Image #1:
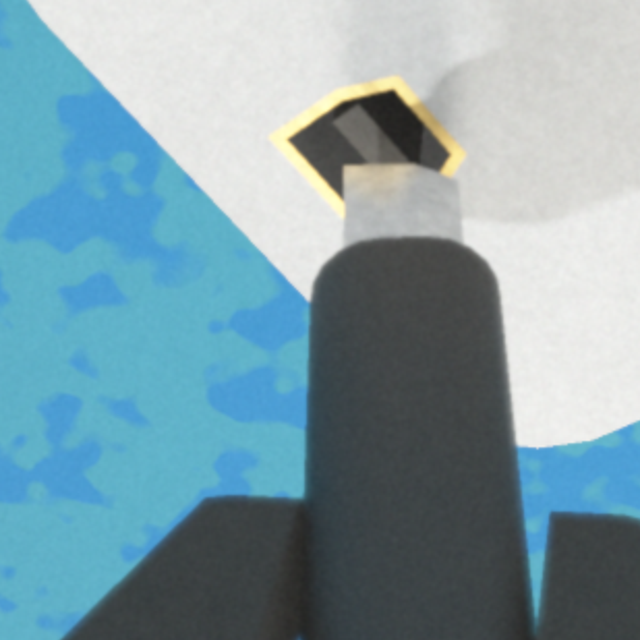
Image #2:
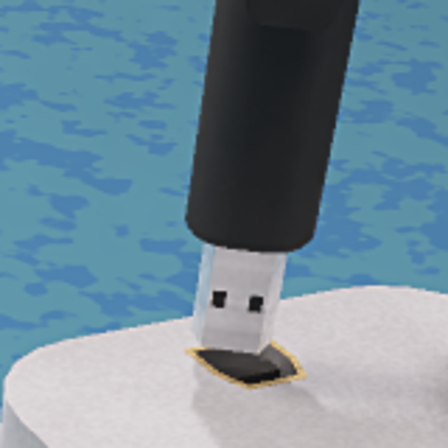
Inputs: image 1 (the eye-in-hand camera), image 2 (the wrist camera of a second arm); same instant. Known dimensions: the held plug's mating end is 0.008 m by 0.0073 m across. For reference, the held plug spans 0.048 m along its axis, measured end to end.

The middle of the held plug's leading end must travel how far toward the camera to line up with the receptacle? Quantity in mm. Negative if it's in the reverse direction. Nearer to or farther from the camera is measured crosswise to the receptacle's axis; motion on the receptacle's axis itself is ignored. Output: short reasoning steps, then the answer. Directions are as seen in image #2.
Image #2: leading end at [231, 333], receptacle at [250, 362]
Image #1: leading end at [402, 216], receptacle at [375, 153]
Let g be the gap along the axis, d the offset away from image #2's camera, and s the offset to the right in image #2
s ≈ -2.4 mm
In image #2 it looks 2.5 mm out along the axis: 0.89 g + 0.45 d = 2.5
In image #1 it looks 2.3 mm across the axis (right is positive): -0.99 d - 0.11 s = 2.3
Solving: g = 3.8 mm, d = -2.1 mm
So: -2.1
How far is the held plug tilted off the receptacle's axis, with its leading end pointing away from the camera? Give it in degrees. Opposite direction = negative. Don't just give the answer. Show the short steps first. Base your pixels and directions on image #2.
If it were straight, the held plug would be seen about 64° from end-on
It's seen about 60° from end-on
Its back end leans 64 - 60 = 4° toward the camera, so its leading end points away from the camera
So: 4
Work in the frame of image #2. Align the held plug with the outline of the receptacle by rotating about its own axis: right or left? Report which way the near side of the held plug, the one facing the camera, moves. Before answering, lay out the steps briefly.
Across its leading end, its midline runs from [191, 328] to [271, 338]
Matched to the receptacle, that would run from [197, 341] to [264, 325]
So it's rolled about 38° left
So: right
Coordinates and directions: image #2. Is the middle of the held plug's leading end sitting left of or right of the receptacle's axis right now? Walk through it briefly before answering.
Leading end at [231, 333], receptacle at [250, 362]
Gap along the axis ≈ 3.9 mm
Pushed straight in, it lands at [225, 367]
Its miss has a component of 24.1 px left
Scale that way ≈ 9.97 px/mm
Offset = 24.1 / 9.97 = 2.4 mm
So: left
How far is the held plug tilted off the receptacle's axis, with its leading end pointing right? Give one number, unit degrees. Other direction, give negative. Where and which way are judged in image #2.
1
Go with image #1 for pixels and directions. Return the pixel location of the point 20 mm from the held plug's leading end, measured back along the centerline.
[408, 395]
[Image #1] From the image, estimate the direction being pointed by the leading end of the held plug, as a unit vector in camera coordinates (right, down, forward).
[-0.08, -0.51, 0.86]
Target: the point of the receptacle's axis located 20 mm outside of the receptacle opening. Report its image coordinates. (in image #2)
[285, 176]
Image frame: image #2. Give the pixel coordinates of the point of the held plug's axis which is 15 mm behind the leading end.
[254, 196]
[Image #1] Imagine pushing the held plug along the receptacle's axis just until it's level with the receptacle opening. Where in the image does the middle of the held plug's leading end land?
[405, 187]
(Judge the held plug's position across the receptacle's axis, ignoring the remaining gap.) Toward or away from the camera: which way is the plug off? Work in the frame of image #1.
Away from the camera
